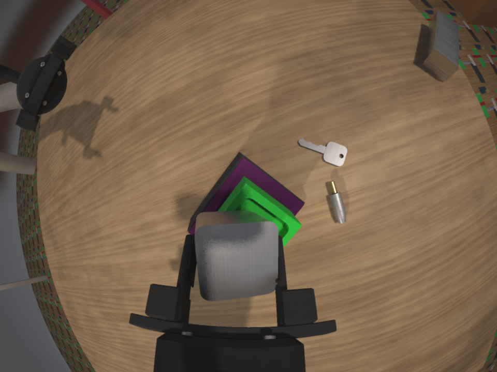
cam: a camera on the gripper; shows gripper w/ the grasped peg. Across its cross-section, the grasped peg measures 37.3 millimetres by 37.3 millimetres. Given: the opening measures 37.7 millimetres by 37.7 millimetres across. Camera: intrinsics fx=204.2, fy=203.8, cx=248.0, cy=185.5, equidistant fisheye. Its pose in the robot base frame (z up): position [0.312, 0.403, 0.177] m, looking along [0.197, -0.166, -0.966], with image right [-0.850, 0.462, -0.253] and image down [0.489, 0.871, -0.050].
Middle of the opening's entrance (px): (252, 233)
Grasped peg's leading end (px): (226, 240)
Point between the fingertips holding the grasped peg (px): (233, 241)
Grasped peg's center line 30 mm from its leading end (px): (235, 256)
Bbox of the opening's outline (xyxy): [212, 194, 292, 266]
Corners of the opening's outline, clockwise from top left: (247, 194), (292, 227), (257, 266), (212, 238)
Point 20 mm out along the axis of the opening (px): (254, 247)
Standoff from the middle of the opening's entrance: 6.3 mm
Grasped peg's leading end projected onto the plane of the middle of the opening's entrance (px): (227, 236)
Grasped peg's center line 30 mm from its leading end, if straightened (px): (223, 265)
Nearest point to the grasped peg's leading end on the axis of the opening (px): (253, 237)
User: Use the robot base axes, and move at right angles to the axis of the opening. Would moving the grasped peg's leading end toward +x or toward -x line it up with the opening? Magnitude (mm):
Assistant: -x, 14.8 mm
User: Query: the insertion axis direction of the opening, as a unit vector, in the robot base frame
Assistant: [0.14, -0.34, -0.93]
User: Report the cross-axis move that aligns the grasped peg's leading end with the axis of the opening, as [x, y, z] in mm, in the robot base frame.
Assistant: [-14.8, 6.2, -4.6]
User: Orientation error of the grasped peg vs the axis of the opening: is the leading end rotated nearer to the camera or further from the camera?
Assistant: Further
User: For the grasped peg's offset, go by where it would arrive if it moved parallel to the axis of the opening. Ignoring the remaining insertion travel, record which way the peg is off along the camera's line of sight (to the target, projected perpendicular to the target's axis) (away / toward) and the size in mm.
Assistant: Away, 1.5 mm
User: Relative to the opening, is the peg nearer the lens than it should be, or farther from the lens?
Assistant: Farther
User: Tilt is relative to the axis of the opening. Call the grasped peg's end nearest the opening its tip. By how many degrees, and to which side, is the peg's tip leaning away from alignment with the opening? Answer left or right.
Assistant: 11 degrees, left
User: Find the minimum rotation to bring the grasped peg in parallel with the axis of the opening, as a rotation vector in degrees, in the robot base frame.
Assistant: [-2, 13, -5]
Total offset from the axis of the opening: 16.6 mm
